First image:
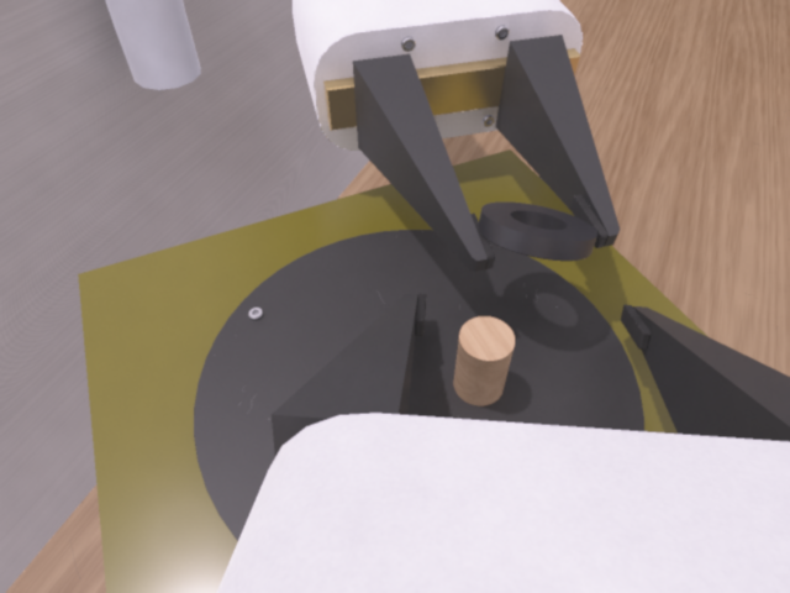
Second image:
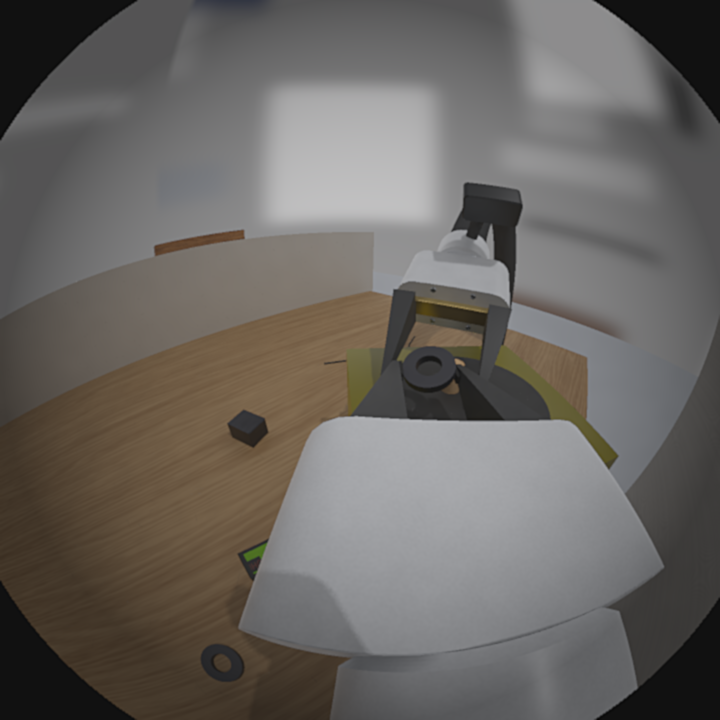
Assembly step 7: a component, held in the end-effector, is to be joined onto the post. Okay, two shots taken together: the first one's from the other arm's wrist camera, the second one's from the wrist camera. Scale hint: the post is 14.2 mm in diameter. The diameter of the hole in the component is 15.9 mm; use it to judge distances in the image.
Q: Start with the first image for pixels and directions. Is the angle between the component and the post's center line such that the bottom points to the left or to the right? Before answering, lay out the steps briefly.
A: Bottom at x=533, y=238
10 mm back along its center line: x=542, y=204
If it were straight, that would be at x=540, y=211
The difference has a component of 1.5 px to the right
At about 3.77 px/mm, that's 1.5 / 3.77 = 0.4 mm
Its back end leans asin(0.4 / 10) = 2° that way, so its bottom points to the left
So: left

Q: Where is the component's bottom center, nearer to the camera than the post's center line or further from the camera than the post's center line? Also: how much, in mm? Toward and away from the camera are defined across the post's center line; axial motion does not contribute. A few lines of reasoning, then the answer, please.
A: The first image: bottom at x=533, y=238, post at x=487, y=337
The second image: bottom at x=429, y=371, post at x=454, y=363
Let g be the gap along the axis, d the offset away from the first image's camera, and s the offset to the right in the first image
s ≈ 6.5 mm
In the first image it looks 30.0 mm out along the axis: 0.62 g + 0.79 d - 0.03 s = 30.0
In the second image it looks -7.7 mm out along the axis: 0.9 g - 0.43 d + 0.1 s = -7.7
Solving: g = 6.5 mm, d = 33.1 mm
So: 33.1 mm further

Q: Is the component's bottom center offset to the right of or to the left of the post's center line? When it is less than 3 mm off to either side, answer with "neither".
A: right

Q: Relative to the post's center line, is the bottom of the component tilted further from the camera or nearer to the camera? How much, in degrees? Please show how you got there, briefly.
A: If it were straight, the component would be seen about 49° from end-on
It's seen about 73° from end-on
Its back end leans 73 - 49 = 24° further from the camera, so its bottom points nearer to the camera
So: 24 degrees nearer
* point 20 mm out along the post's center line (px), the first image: x=496, y=284
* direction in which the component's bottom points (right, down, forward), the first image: [-0.14, 0.89, 0.43]
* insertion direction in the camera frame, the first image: [0.01, 0.66, 0.75]
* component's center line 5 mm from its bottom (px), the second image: x=428, y=366
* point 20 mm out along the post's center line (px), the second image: x=459, y=337
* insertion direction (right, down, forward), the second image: [-0.02, 0.88, 0.47]
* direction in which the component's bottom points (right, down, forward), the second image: [0.26, 0.66, 0.70]
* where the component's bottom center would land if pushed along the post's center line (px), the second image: x=428, y=380
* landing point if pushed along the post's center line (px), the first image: x=529, y=255
